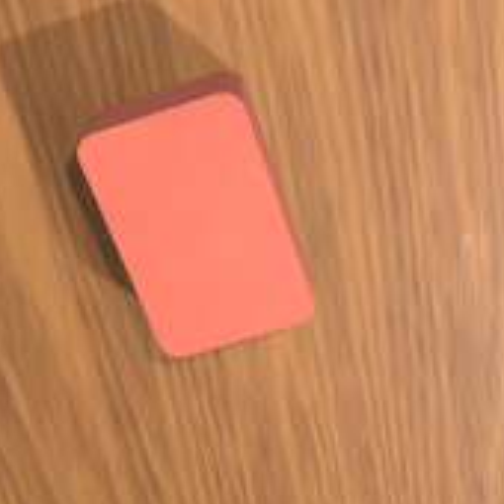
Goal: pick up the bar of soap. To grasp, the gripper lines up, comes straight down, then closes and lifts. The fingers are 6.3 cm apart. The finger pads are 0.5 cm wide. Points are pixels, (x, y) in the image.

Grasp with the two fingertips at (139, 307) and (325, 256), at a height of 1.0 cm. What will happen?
It's held firmly, and lifts cleanly.
